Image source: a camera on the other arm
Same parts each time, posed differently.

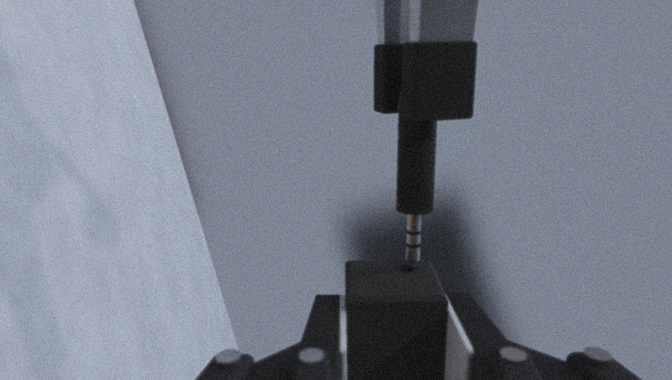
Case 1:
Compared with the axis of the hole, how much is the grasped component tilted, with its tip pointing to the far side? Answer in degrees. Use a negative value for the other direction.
-1.6
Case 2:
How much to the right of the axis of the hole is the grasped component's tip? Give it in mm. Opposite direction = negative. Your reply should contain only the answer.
1.6
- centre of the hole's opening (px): (406, 269)

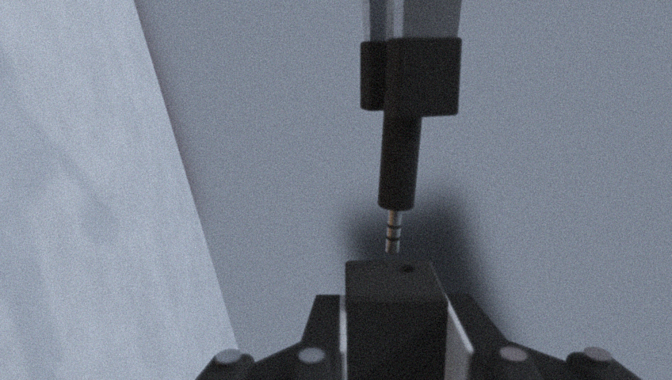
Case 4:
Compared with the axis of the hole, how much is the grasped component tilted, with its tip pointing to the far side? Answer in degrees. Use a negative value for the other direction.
4.1
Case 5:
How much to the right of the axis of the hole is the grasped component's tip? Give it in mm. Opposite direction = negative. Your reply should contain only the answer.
-3.9
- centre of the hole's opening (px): (406, 269)

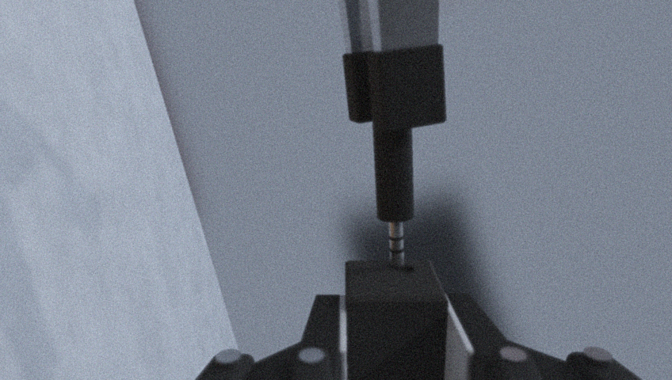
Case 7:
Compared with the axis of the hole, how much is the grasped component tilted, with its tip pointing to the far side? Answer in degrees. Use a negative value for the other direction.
3.0
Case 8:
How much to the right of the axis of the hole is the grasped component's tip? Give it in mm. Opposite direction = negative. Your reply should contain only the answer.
-2.4
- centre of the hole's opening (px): (406, 269)

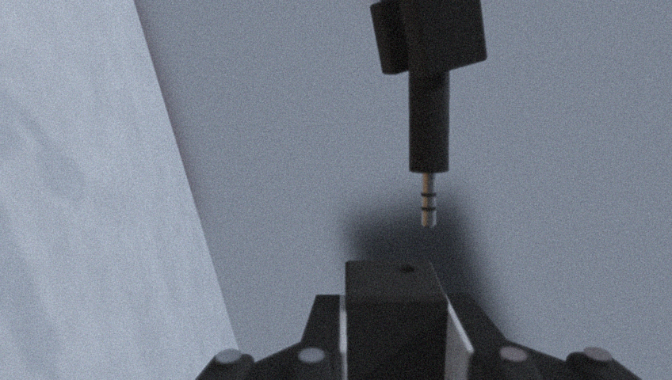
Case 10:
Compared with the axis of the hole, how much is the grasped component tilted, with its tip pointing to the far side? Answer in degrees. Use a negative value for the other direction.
-3.6
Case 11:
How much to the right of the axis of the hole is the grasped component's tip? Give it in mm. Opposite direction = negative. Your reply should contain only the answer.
5.2
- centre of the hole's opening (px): (406, 269)

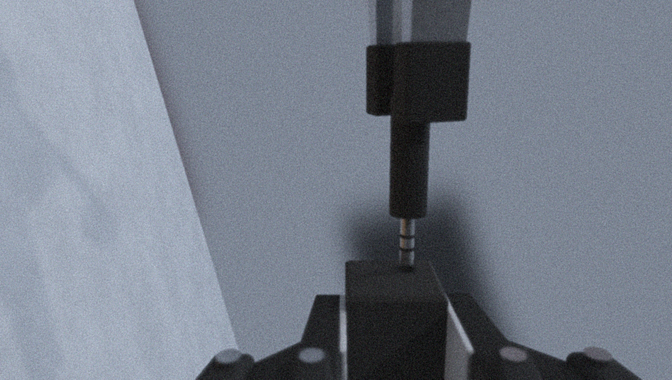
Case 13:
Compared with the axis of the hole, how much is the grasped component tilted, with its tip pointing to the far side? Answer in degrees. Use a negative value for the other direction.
0.0
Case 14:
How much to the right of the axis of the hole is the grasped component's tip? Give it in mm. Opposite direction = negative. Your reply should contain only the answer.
0.0
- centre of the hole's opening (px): (406, 269)
